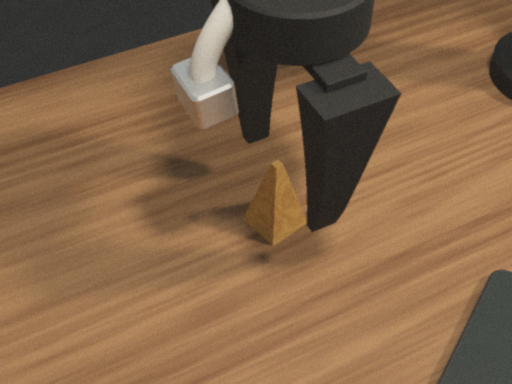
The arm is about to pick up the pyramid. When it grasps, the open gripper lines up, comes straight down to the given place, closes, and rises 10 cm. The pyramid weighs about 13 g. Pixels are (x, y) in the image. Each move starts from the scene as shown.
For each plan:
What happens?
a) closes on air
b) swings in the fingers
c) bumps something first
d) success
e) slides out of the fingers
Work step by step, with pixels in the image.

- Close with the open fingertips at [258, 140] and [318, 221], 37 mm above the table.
Way in: clear.
The fingers overlap it by 18 mm from their tips.
Width at the pads: 14 mm
Once gripped, the pads press on it about 15° from head-on.
Weight: about 13 g
Center of mass: [275, 204], 3 mm horizontally from the middle of where it's gripped
The pads can hold that.
Answer: d

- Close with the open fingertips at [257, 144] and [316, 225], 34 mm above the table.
Way in: clear.
The fingers overlap it by 21 mm from their tips.
Width at the pads: 16 mm
Once gripped, the pads press on it about 15° from head-on.
Weight: about 13 g
Center of mass: [275, 204], 3 mm horizontally from the middle of where it's gripped
The pads can hold that.
Answer: d

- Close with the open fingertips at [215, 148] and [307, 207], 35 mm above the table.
Way in: clear.
The fingers overlap it by 20 mm from their tips.
Width at the pads: 15 mm
Once gripped, the pads press on it about 15° from head-on.
Weight: about 13 g
Center of mass: [275, 204], 0 mm horizontally from the middle of where it's gripped
The pads can hold that.
Answer: d
